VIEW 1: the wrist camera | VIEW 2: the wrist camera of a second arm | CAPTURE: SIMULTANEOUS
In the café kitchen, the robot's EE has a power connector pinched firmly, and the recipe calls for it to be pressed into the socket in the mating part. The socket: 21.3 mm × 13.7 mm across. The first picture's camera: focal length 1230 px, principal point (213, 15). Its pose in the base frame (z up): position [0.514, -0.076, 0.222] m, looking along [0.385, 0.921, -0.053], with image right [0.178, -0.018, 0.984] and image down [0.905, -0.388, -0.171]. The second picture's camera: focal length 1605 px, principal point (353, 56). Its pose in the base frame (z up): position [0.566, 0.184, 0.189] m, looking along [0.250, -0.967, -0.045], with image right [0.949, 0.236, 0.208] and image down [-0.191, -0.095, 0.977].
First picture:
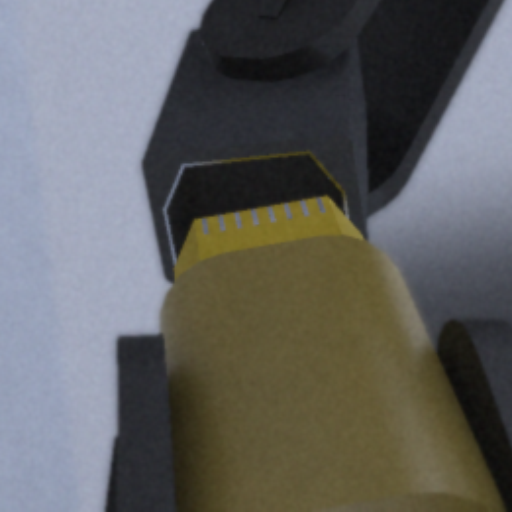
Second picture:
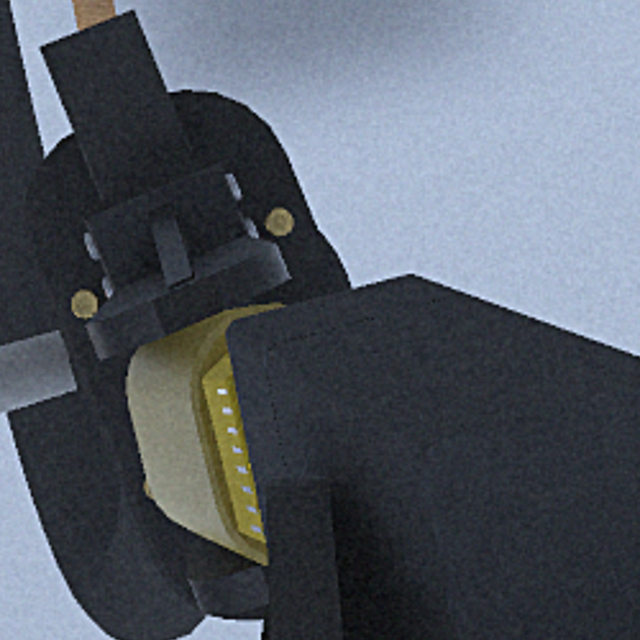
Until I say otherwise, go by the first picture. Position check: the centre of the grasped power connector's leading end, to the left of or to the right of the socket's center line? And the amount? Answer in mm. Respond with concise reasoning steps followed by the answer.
Tip at (269, 260), socket at (255, 211)
Gap along the axis ≈ 11.7 mm
Pushed straight in, it lands at (275, 209)
Its miss has a component of 20.4 px to the right
Scale that way ≈ 8.37 px/mm
Offset = 20.4 / 8.37 = 2.4 mm
Answer: 2.4 mm right
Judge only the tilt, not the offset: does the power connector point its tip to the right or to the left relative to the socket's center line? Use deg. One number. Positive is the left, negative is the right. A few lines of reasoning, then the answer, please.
Tip at (269, 260)
30 mm back along its center line: (311, 429)
If it were straight, that would be at (246, 439)
The difference has a component of 62.8 px to the right
At about 11.46 px/mm, that's 62.8 / 11.46 = 5.5 mm
Its rear end leans asin(5.5 / 30) = 11° that way, so its tip points to the left
Answer: 11
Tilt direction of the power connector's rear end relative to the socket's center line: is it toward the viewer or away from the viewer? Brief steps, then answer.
Tip at (269, 260)
30 mm back along its center line: (311, 429)
If it were straight, that would be at (246, 439)
The difference has a component of 16.8 px toward the viewer
At about 9.42 px/mm, that's 16.8 / 9.42 = 1.8 mm
Its rear end leans asin(1.8 / 30) = 3° that way, so its tip points away from the viewer
Answer: toward
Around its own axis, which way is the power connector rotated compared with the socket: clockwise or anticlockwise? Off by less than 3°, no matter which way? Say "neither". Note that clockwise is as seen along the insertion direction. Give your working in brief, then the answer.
Across its tip, its midline runs from (175, 277) to (362, 244)
Matched to the socket, that would run from (175, 278) to (362, 243)
So it's rolled about 1° clockwise
Answer: neither
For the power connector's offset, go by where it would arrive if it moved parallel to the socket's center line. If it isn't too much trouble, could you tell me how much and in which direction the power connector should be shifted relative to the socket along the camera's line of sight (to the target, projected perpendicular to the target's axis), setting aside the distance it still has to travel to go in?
0.7 mm away from the camera
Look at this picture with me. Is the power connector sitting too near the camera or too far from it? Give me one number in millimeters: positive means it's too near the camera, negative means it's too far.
+0.7 mm
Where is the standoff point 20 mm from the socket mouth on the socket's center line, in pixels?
(240, 304)
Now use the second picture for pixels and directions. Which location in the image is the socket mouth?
(352, 442)
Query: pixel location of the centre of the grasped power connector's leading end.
(315, 439)
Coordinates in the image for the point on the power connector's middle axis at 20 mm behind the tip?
(262, 431)
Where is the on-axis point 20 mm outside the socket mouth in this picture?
(283, 394)
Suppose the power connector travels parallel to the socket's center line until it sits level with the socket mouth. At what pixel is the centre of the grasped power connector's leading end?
(358, 471)
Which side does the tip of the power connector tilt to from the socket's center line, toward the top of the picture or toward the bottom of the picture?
up
